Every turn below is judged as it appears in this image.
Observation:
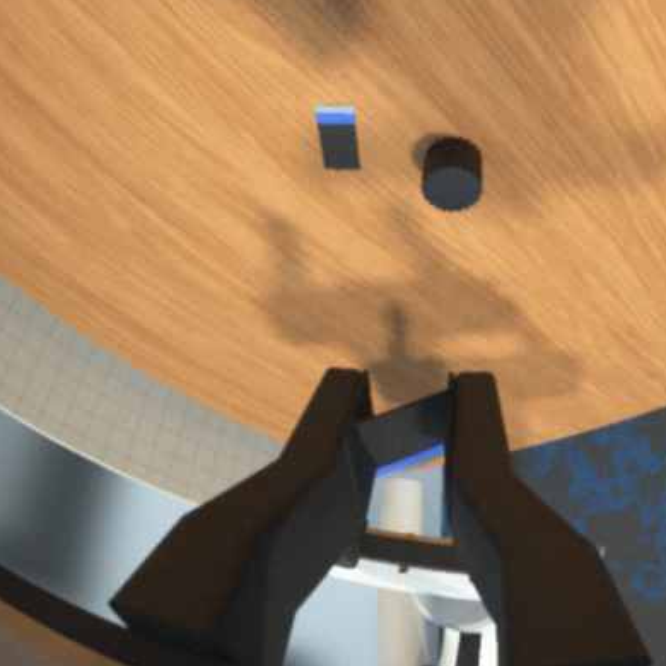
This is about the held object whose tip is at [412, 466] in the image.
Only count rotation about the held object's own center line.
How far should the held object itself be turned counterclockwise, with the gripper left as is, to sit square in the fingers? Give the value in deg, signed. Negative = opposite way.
-27
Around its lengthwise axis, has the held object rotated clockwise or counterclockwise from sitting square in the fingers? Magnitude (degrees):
counterclockwise, 27 degrees
